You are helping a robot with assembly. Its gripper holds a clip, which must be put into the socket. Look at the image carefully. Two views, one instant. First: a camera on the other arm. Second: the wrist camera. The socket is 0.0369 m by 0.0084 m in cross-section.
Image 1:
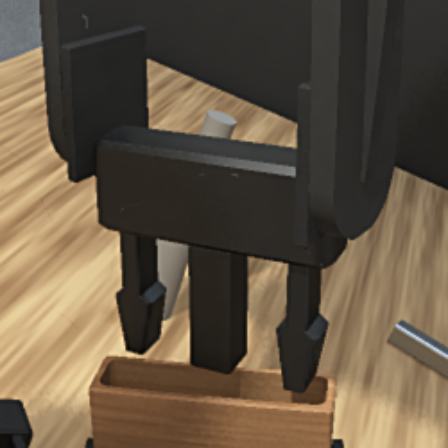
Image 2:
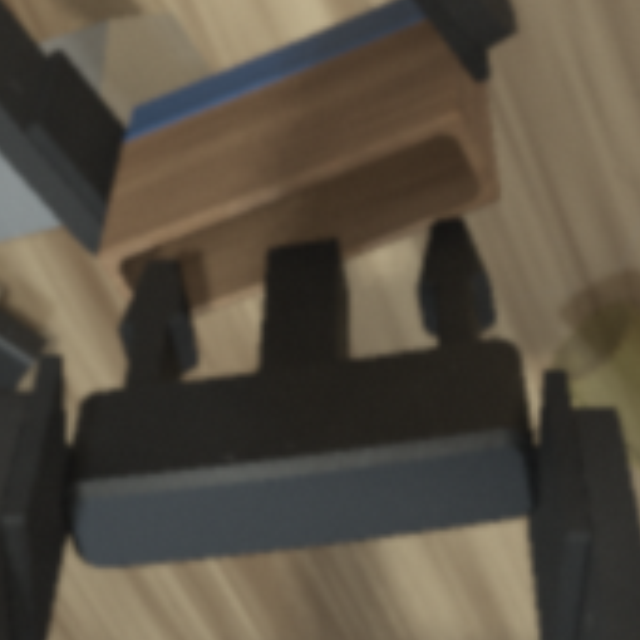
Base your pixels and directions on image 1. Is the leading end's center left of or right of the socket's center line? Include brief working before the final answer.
Leading end at [219, 361], socket at [213, 382]
Gap along the axis ≈ 1.7 mm
Pushed straight in, it lands at [219, 370]
Its miss has a component of 5.5 px right
Scale that way ≈ 6.11 px/mm
Offset = 5.5 / 6.11 = 0.9 mm
Final answer: right

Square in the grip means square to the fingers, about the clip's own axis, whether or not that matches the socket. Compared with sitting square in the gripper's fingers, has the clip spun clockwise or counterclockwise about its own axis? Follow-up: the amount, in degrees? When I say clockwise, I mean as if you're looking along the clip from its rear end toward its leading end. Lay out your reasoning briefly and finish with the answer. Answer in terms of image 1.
Across its leading end, its midline runs from [134, 341] to [310, 382]
Square in the fingers, that would run from [144, 333] to [301, 392]
So it's rolled about 12° counterclockwise
Final answer: counterclockwise, 12°

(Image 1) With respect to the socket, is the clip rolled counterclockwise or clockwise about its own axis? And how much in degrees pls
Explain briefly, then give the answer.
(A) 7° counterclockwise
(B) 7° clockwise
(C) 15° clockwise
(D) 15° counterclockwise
Across its leading end, its midline runs from [134, 341] to [310, 382]
Matched to the socket, that would run from [125, 353] to [315, 369]
So it's rolled about 15° clockwise
Final answer: C

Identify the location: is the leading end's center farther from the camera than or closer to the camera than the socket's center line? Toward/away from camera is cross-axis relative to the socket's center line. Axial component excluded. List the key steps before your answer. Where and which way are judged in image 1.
Image 1: leading end at [219, 361], socket at [213, 382]
Image 2: leading end at [309, 268], socket at [297, 230]
Let g be the gap along the axis, d the offset away from image 1's camera, and s the offset to the right in image 1
s ≈ 0.9 mm
In image 1 it looks 3.3 mm out along the axis: 0.83 g + 0.55 d = 3.3
In image 2 it looks 1.4 mm across the axis (right is positive): 0.62 d - 0.79 s = 1.4
Solving: g = 1.7 mm, d = 3.4 mm
Final answer: farther
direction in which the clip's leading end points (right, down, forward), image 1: [0.01, 0.94, 0.33]
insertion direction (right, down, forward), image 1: [0.01, 0.94, 0.33]
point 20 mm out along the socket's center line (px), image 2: [290, 347]
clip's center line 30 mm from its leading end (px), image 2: [300, 457]
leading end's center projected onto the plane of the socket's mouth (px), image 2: [309, 259]
